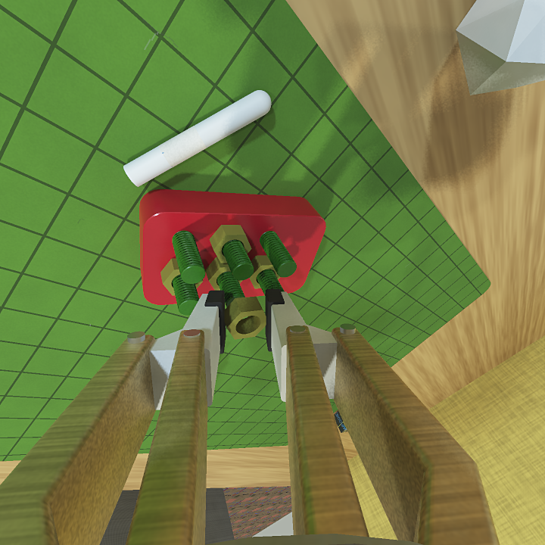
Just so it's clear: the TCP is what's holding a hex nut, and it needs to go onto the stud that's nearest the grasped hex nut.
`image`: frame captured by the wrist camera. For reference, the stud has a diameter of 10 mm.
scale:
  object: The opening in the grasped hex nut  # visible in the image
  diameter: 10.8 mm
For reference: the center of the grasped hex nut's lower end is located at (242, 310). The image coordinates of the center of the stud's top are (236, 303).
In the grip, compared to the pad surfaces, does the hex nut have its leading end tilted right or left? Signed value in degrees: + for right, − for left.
-16

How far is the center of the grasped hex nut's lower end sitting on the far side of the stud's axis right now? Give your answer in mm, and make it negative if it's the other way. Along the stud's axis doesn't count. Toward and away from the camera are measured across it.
-6

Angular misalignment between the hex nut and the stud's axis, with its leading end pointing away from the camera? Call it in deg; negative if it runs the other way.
2

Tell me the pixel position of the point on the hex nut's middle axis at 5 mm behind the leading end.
(245, 318)

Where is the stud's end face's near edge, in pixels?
(233, 296)

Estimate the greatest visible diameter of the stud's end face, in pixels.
21

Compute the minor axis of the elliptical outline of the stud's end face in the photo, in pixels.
13

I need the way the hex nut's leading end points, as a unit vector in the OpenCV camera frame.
[-0.37, -0.62, 0.69]

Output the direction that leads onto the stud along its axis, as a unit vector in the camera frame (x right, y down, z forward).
[-0.37, -0.64, 0.67]

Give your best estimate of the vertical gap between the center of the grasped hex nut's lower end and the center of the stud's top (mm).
10

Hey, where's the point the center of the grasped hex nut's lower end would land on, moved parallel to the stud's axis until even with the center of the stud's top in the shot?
(235, 294)
